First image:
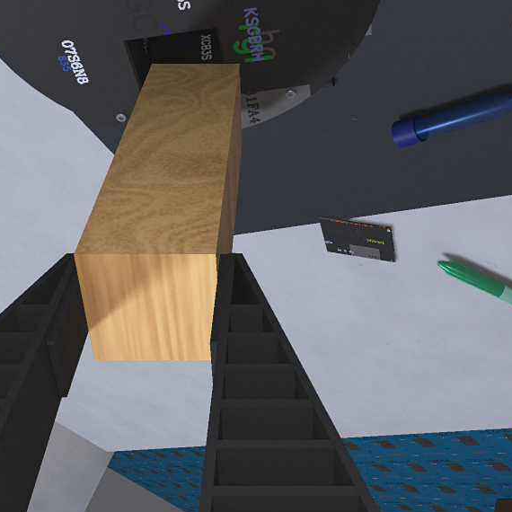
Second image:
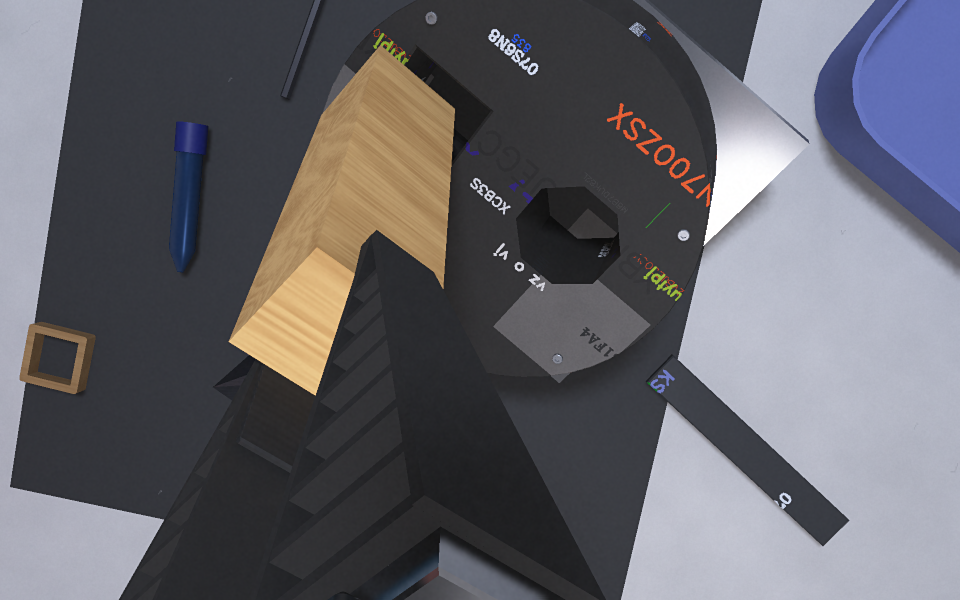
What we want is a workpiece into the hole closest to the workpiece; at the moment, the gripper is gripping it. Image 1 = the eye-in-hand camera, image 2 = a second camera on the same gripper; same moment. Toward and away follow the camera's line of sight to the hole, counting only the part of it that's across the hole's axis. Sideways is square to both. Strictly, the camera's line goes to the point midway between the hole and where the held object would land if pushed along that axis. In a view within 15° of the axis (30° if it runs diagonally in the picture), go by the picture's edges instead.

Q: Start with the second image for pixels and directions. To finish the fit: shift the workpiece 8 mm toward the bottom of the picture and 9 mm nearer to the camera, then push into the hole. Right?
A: Not yet. Swing the workpiece's rear end 17° toward the top of the picture and 10° further from the camera, pivoting on its tip. Roll it 7° anticlockwise, as seen from its rear end. Then make that move, and guide it straight in.
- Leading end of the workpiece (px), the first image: [198, 105]
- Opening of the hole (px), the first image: [180, 72]
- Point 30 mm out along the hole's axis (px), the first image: [180, 124]
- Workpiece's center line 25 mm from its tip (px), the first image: [192, 131]
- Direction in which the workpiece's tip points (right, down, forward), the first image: [0.00, -0.58, 0.82]
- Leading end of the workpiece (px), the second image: [388, 111]
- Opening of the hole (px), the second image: [426, 116]
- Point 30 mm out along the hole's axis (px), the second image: [395, 135]
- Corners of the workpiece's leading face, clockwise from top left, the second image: [380, 45], [455, 108], [395, 172], [321, 114]
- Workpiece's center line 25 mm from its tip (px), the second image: [381, 140]
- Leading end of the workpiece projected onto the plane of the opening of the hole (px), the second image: [396, 107]
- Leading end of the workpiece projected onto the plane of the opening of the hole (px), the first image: [198, 91]

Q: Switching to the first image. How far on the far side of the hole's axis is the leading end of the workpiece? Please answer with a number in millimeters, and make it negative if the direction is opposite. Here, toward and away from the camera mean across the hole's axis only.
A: +10

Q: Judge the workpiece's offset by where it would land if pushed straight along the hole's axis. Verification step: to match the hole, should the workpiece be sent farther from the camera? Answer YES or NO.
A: NO
